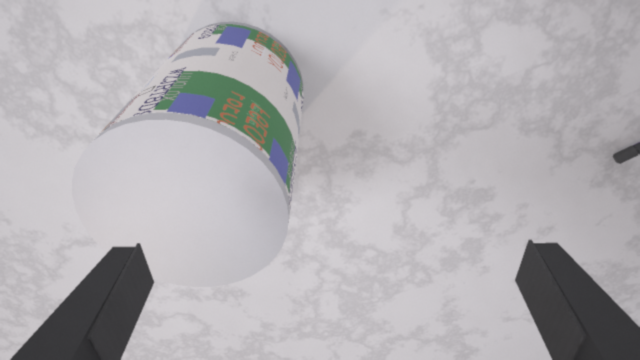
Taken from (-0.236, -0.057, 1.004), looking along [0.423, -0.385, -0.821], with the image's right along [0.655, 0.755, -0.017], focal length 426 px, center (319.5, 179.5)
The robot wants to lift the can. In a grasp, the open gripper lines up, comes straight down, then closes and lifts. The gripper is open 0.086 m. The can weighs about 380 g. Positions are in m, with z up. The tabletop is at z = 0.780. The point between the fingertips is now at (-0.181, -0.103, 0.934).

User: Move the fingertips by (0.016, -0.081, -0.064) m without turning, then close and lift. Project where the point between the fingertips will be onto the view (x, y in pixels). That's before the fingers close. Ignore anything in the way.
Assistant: (215, 259)

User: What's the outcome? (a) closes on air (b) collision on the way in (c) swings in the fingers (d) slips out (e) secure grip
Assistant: d

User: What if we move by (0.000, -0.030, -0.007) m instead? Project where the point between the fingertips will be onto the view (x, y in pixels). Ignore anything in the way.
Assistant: (248, 291)

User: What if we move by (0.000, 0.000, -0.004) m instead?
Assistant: (331, 248)

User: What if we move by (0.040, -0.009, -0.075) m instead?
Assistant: (374, 193)

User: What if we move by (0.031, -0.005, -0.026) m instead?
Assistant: (381, 262)

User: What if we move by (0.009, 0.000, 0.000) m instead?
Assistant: (355, 281)

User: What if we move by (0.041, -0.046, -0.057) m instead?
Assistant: (309, 265)
